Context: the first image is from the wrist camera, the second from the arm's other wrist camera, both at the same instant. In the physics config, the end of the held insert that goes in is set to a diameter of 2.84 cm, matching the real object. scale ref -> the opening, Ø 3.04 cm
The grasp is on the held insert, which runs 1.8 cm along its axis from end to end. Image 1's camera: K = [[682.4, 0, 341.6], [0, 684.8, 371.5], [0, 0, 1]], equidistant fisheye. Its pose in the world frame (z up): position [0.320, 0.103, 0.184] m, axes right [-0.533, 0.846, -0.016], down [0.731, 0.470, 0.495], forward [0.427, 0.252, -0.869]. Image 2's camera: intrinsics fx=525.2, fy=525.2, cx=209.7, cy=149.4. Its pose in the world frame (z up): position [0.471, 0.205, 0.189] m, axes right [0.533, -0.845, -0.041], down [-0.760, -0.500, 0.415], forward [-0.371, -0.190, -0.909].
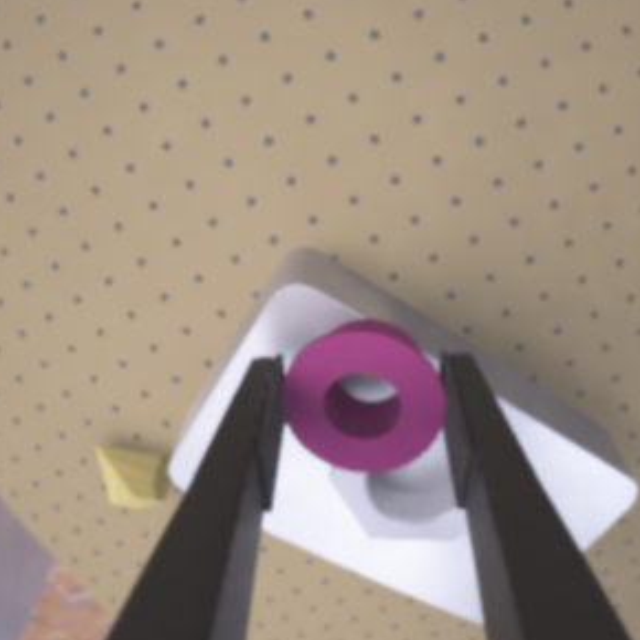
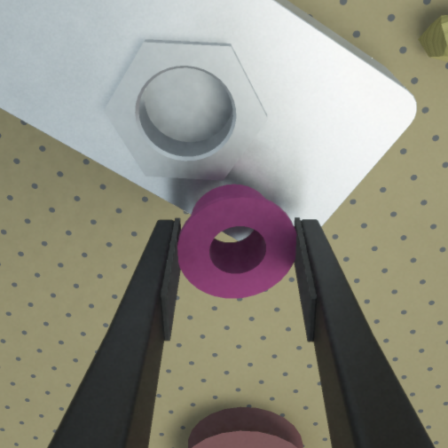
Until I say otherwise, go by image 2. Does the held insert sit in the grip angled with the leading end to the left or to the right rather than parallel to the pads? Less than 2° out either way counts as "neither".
left

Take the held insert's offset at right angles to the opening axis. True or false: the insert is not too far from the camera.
False

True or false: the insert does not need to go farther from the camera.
True

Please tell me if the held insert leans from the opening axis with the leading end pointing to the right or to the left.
left

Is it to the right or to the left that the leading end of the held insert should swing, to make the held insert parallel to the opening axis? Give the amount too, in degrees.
right, 7°

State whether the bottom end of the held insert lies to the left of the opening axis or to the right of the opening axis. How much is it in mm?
right, 18.4 mm

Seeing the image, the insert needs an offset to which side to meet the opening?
The left
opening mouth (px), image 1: (420, 482)
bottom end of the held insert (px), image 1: (369, 370)
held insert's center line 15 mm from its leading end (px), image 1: (363, 401)
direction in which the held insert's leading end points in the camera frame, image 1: [0.14, -0.49, 0.86]
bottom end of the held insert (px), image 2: (231, 220)
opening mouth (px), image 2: (185, 115)
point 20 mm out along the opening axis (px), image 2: (179, 140)
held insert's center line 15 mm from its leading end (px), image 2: (236, 245)
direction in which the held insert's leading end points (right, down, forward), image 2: [-0.08, -0.42, 0.91]
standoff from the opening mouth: 1.9 mm
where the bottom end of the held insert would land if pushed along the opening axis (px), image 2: (231, 217)
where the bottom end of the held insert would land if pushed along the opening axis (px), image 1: (369, 366)

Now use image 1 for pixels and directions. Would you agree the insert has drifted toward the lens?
Yes
